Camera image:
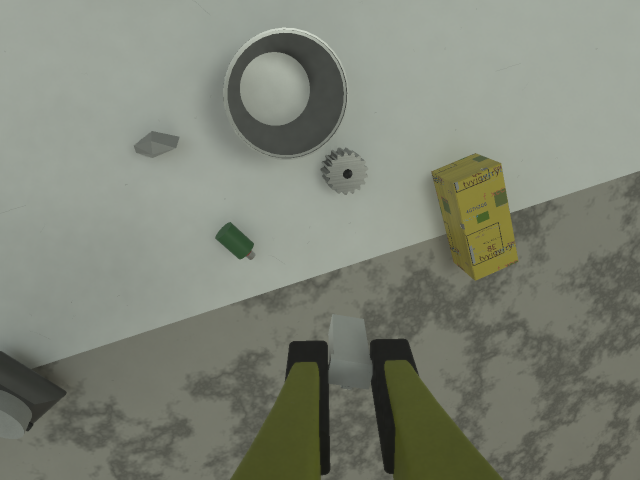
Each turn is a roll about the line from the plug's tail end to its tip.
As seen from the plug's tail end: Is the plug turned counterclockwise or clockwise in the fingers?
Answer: clockwise
